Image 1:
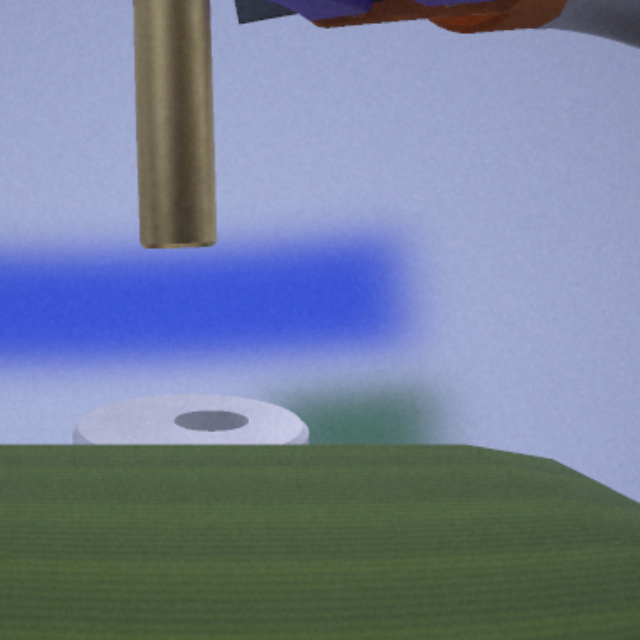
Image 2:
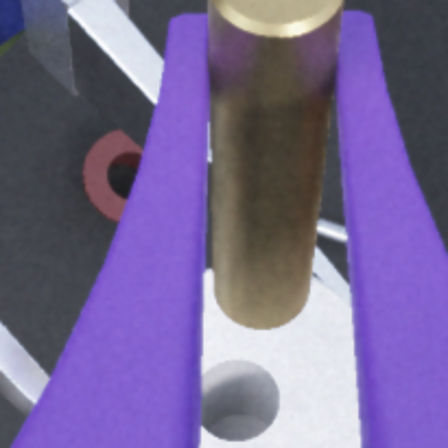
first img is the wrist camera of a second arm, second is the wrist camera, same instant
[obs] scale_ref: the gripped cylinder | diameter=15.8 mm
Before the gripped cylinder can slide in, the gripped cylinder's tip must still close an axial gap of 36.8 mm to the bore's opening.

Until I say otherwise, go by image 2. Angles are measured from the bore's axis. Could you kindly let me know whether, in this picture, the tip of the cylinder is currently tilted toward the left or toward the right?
The tip is tilted toward the left.
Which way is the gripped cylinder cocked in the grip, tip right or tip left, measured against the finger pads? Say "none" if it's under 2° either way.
left
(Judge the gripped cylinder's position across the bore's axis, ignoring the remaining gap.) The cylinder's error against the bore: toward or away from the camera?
Away
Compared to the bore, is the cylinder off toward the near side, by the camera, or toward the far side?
Toward the far side, 4 mm.
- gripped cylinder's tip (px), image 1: [178, 247]
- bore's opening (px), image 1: [211, 420]
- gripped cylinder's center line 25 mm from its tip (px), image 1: [175, 126]
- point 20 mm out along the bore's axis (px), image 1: [211, 328]
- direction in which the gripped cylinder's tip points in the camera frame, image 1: [0.03, 0.96, 0.27]
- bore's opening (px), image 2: [236, 400]
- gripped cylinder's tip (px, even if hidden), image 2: [261, 288]
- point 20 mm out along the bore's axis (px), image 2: [234, 356]
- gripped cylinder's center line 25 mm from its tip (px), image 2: [265, 211]
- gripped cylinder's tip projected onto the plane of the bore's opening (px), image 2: [262, 376]
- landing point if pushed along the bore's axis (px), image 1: [179, 420]
